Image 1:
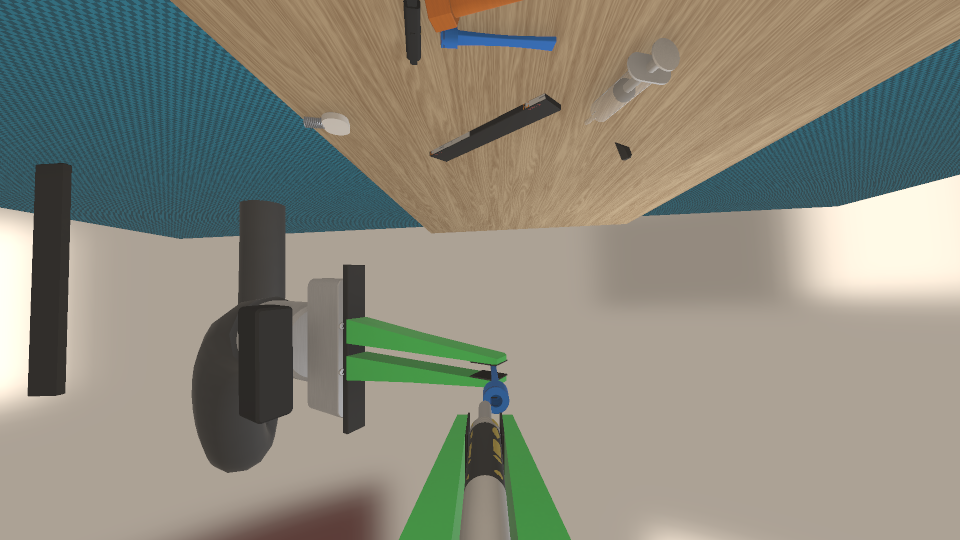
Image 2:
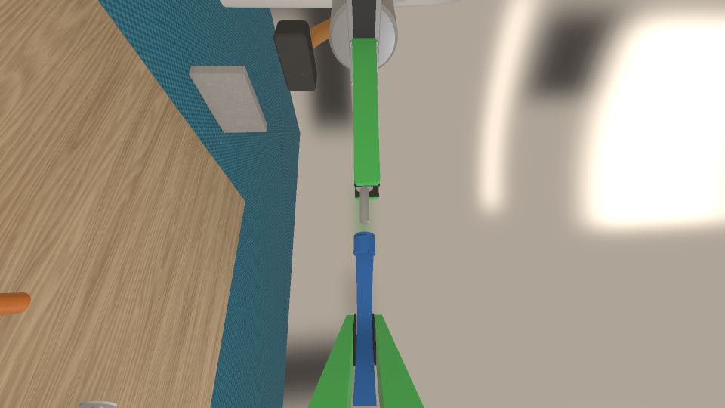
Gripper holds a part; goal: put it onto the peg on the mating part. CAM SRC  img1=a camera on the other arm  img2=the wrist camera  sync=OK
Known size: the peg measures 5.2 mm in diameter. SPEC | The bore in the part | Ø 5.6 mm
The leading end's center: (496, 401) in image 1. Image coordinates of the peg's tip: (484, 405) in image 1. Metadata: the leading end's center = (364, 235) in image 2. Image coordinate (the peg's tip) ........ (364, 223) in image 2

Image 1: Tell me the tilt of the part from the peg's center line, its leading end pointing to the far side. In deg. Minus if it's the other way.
1
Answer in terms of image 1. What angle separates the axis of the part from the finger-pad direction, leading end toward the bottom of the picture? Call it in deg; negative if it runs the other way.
1
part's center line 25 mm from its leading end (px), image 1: (494, 382)
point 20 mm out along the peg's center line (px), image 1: (484, 390)
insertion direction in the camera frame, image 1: [0.00, 0.00, -1.00]
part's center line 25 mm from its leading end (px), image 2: (364, 281)
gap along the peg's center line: 5.2 mm
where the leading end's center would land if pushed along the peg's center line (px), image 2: (364, 227)
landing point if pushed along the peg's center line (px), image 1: (496, 405)
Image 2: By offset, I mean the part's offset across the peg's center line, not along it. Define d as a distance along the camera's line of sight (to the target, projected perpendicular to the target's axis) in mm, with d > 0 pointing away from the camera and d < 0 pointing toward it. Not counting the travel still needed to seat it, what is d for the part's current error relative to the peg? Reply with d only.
4.9
